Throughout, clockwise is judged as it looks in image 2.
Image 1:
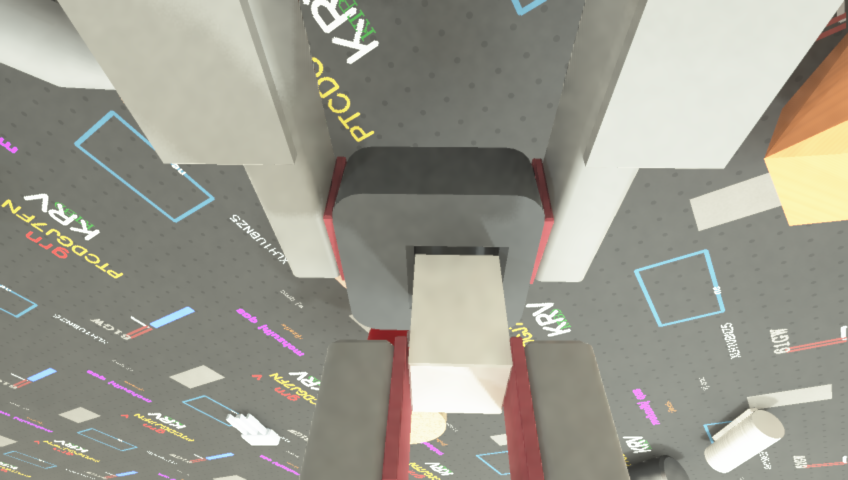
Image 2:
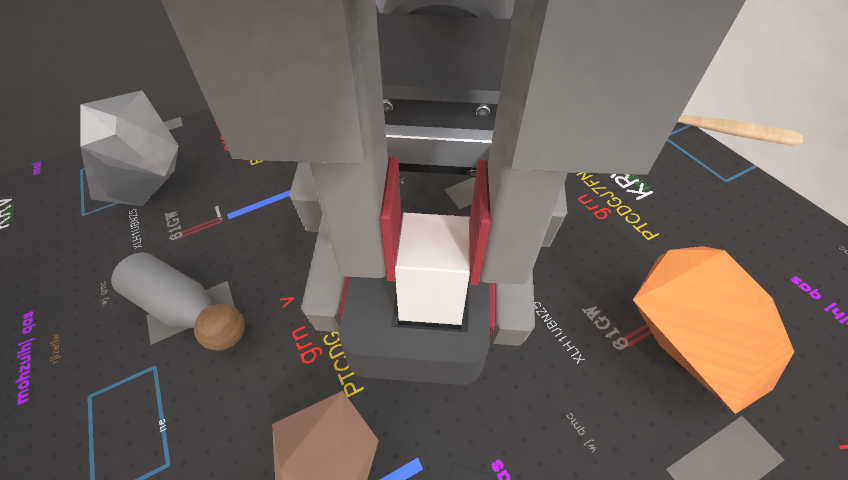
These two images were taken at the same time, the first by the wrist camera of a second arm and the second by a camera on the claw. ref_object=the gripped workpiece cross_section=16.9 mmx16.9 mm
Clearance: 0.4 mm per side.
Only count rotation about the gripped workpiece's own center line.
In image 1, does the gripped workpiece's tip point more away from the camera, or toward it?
away
